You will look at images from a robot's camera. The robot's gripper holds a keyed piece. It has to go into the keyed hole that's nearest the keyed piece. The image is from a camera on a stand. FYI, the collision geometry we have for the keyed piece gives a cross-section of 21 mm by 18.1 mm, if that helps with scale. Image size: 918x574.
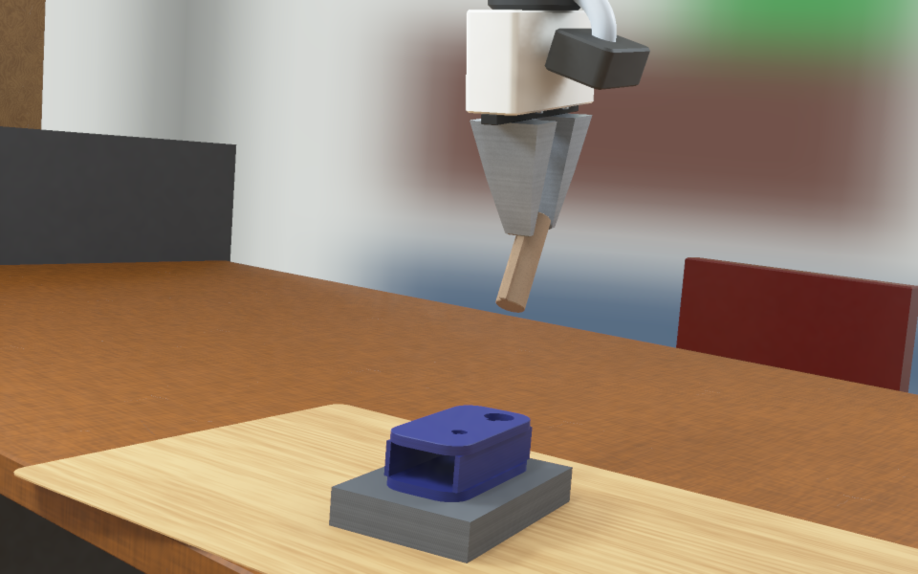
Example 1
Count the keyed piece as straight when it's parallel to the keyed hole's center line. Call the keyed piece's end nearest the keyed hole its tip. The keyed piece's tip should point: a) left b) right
b
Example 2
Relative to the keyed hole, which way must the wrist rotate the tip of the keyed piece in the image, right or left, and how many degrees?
Right, 11 degrees
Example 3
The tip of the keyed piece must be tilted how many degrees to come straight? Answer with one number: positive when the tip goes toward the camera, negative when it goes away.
-27°
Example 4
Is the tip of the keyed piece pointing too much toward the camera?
Yes
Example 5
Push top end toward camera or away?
toward
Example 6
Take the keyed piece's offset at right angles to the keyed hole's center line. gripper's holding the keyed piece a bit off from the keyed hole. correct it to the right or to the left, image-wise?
to the left
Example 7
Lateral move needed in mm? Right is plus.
-1 mm
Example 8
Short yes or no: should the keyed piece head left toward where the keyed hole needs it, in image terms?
Yes
